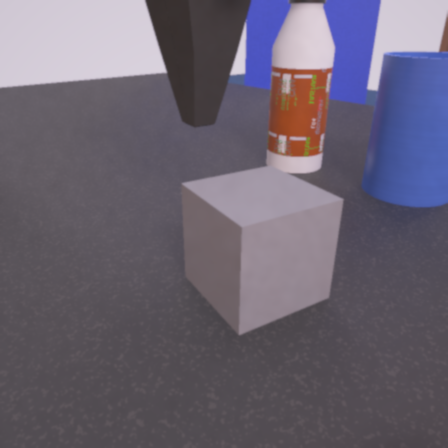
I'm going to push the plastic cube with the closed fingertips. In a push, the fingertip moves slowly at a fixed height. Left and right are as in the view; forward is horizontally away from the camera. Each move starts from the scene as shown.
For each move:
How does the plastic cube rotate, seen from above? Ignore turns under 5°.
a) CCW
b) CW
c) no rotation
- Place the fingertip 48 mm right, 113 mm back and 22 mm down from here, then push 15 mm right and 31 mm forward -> a
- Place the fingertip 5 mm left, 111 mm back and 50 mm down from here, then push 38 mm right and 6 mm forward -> a
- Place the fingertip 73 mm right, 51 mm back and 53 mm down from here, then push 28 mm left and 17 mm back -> c
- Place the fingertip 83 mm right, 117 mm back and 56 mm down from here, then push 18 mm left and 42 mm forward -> a
